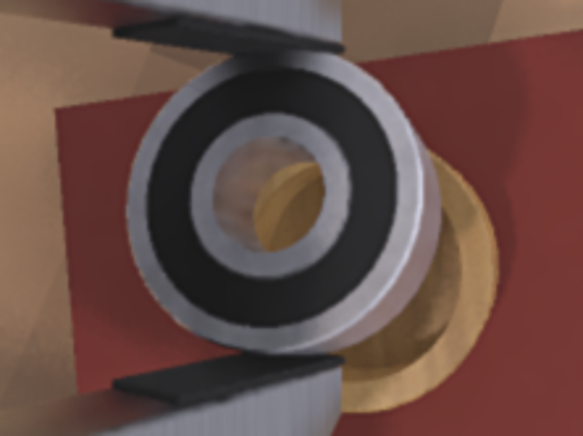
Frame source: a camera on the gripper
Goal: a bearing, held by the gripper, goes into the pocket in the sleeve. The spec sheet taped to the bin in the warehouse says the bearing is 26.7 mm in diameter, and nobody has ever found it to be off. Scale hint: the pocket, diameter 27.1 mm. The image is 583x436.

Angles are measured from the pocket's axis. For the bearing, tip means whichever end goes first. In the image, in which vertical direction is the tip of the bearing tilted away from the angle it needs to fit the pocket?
Down
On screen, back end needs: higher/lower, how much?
Lower, 8.7°
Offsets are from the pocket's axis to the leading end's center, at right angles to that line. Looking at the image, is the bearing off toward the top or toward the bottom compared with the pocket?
It's off toward the top of the image.
